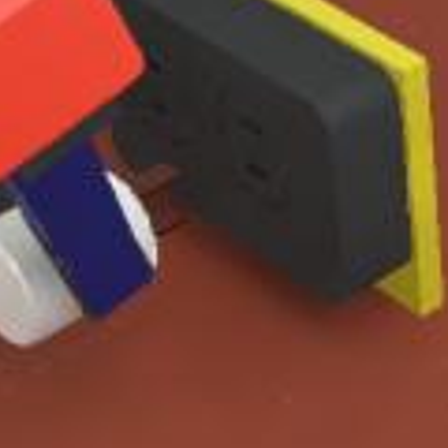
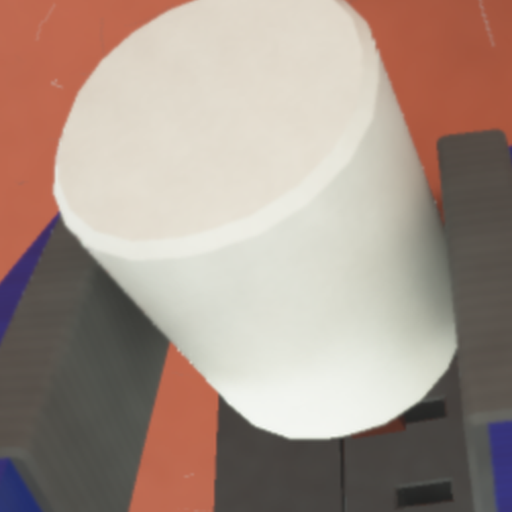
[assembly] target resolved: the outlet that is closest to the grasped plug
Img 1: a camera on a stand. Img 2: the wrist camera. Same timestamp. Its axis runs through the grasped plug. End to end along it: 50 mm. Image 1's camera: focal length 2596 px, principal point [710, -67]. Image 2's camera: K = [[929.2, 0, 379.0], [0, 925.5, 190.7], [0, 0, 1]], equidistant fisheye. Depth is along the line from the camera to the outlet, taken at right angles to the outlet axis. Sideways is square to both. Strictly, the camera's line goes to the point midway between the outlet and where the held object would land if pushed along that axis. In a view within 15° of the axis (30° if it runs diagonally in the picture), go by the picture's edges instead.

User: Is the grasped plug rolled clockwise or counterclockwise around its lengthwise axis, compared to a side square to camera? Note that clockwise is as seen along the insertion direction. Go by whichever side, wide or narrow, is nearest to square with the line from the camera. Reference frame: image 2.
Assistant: Clockwise
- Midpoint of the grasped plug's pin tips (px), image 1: [176, 191]
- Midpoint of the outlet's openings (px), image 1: [252, 149]
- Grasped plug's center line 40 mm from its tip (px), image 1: [33, 271]
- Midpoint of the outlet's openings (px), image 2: [420, 451]
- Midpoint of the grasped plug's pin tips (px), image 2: [377, 381]
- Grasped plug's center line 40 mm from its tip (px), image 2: [249, 175]
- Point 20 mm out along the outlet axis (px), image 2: [384, 390]
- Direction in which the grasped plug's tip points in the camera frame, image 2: [0.27, 0.60, 0.75]
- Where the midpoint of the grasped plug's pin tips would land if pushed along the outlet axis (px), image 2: [420, 452]
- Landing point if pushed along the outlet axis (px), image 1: [253, 149]
